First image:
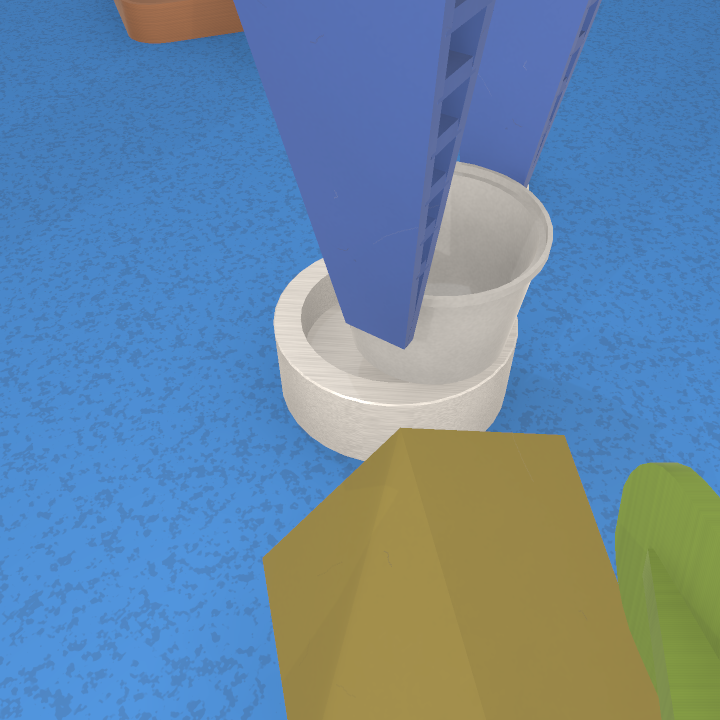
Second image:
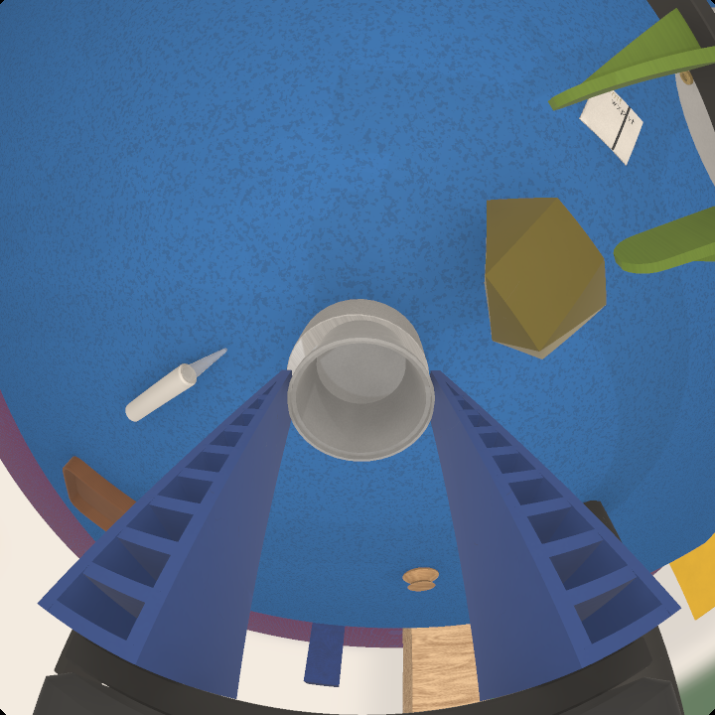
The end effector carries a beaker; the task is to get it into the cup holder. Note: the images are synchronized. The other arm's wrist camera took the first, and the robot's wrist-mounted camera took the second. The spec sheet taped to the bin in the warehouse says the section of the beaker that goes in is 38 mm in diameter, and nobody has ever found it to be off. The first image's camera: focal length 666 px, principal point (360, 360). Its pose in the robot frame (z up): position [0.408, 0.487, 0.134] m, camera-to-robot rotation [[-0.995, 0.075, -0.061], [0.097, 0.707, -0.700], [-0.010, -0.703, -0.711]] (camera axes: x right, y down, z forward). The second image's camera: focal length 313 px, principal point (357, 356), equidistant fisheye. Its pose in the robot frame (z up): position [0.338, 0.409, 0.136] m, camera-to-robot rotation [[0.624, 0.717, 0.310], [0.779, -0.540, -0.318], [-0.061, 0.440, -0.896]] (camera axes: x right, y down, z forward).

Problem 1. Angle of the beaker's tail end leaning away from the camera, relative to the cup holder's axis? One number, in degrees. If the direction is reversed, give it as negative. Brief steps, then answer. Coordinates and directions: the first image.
If it were straight, the beaker would be seen about 48° from end-on
It's seen about 45° from end-on
Its tail end leans 48 - 45 = 3° towards the camera, so its leading end points away from the camera
=> -3
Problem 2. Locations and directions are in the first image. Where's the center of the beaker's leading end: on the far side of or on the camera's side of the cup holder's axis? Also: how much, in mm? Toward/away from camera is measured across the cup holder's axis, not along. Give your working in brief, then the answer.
The first image: leading end at (428, 324), cup holder at (395, 313)
The second image: leading end at (361, 364), cup holder at (357, 383)
Let g be the gap along the axis, d the offset away from the first image's camera, and s the offset to the right in the first image
s ≈ 8.4 mm
In the first image it looks -2.5 mm out along the axis: 0.75 g + 0.66 d - 0.02 s = -2.5
In the second image it looks 0.7 mm across the axis (right is positive): -0.83 d - 0.55 s = 0.7
Solving: g = 2.5 mm, d = -6.4 mm
=> 6.4 mm to the camera's side
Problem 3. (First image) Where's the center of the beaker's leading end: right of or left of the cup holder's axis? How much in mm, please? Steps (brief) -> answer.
Leading end at (428, 324), cup holder at (395, 313)
Gap along the axis ≈ 2.6 mm
Pushed straight in, it lands at (427, 332)
Its miss has a component of 33.6 px right
Scale that way ≈ 4.0 px/mm
Offset = 33.6 / 4.0 = 8.4 mm
=> 8.4 mm right
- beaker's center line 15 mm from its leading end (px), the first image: (432, 278)
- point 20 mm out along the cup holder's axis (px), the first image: (397, 248)
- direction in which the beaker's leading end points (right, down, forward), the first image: [0.01, 0.66, 0.75]
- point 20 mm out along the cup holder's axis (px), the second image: (353, 411)
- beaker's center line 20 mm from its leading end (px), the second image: (361, 390)
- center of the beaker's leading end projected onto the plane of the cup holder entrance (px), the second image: (361, 362)
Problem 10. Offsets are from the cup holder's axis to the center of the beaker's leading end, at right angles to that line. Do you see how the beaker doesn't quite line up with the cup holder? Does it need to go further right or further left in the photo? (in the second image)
It needs to go further left.
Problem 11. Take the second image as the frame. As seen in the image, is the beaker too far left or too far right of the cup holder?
Too far right
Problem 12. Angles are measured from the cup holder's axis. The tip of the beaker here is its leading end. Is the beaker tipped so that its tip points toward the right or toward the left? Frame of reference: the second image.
Its tip points toward the left.
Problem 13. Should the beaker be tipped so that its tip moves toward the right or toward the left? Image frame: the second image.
Its tip should move toward the right.
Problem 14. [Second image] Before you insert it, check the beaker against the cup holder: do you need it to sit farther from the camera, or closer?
Farther
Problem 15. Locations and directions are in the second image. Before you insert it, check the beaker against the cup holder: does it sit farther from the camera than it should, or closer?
Closer
